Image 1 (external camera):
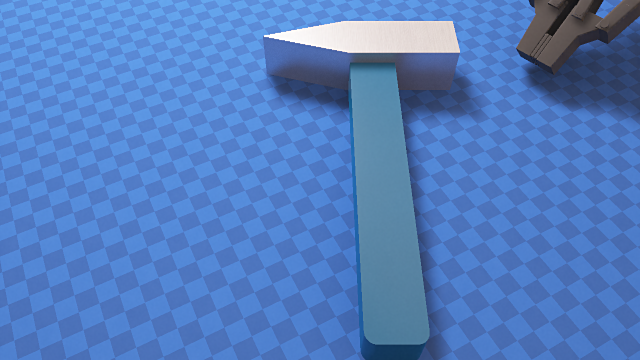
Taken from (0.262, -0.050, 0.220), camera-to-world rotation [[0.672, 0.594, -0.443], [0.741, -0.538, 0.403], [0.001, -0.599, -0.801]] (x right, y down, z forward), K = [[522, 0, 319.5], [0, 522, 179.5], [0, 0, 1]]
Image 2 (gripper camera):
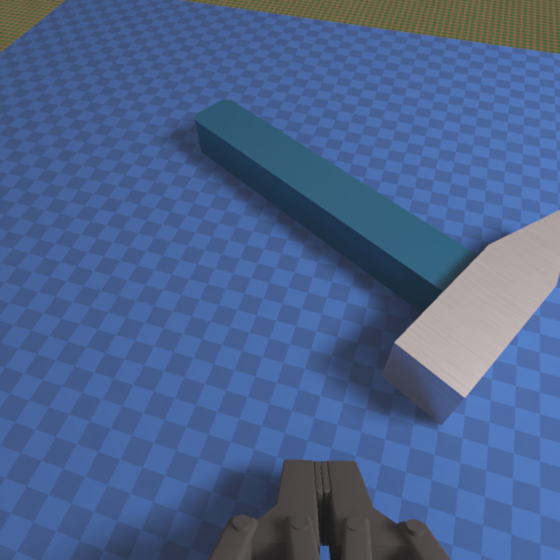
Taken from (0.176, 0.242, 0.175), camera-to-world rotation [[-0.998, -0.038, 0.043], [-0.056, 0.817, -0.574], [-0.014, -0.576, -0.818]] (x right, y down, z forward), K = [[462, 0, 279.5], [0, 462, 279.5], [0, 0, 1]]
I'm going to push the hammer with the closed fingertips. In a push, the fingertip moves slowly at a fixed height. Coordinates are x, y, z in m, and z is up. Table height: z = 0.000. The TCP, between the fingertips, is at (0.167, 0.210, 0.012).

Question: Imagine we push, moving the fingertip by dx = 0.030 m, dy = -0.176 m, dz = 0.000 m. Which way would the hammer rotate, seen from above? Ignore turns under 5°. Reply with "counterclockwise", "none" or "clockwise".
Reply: clockwise

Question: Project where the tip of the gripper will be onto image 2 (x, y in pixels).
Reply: (267, 139)
